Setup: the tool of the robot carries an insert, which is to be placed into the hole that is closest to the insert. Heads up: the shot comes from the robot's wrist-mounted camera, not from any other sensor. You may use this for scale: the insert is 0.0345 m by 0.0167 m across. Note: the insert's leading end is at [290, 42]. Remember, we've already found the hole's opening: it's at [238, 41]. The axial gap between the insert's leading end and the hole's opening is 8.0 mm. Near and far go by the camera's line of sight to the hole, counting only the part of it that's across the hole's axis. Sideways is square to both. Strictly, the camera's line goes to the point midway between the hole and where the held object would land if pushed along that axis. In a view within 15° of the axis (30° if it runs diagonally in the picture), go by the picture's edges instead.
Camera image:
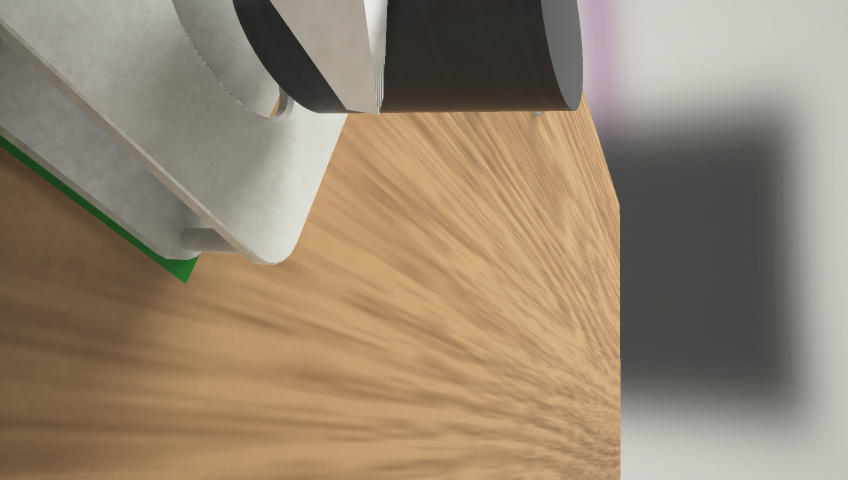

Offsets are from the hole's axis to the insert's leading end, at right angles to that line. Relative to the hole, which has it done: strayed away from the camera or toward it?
away
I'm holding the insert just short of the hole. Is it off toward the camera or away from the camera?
It's off away from the camera.
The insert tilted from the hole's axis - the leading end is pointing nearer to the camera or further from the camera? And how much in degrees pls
Further, 1.1°
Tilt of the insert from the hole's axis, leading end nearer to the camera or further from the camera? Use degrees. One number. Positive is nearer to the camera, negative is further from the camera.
-1.1
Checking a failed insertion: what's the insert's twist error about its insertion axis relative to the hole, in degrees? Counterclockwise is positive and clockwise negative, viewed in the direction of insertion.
5.2°
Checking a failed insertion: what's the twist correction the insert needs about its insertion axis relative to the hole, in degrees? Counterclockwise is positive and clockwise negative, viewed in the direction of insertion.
-5.2°
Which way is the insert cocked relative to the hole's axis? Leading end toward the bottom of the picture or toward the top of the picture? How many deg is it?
Up, 2.5°
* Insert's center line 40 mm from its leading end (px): [509, 27]
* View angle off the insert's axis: 53.5°
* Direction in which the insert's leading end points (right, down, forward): [-0.90, -0.08, 0.42]
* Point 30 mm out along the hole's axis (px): [390, 21]
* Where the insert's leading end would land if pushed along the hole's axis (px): [254, 46]
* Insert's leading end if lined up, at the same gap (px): [275, 36]
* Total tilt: 2.7°
